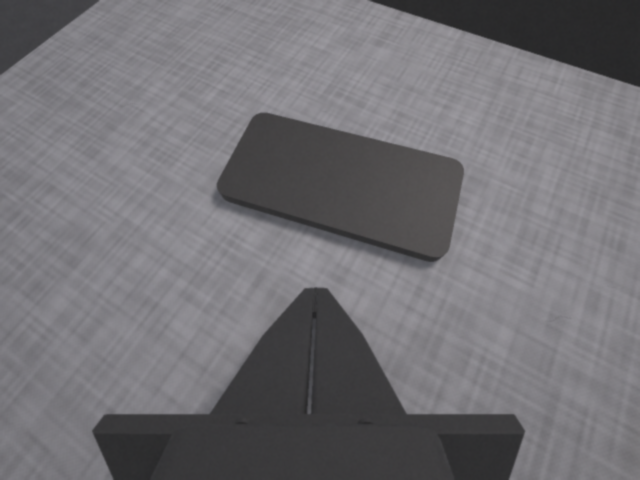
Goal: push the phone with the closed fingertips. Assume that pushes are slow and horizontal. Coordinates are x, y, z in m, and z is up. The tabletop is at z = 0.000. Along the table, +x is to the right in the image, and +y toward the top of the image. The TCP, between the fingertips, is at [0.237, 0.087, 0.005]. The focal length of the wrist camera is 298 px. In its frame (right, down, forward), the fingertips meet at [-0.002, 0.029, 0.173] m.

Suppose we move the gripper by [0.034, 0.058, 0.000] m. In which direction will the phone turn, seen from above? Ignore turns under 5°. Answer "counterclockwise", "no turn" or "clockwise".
counterclockwise

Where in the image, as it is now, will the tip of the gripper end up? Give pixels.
[367, 201]

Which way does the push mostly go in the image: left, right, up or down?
up

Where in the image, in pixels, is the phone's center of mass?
[339, 180]

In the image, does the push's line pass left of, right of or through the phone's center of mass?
Right of it

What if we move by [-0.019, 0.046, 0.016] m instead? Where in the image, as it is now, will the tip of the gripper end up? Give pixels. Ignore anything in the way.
[283, 206]
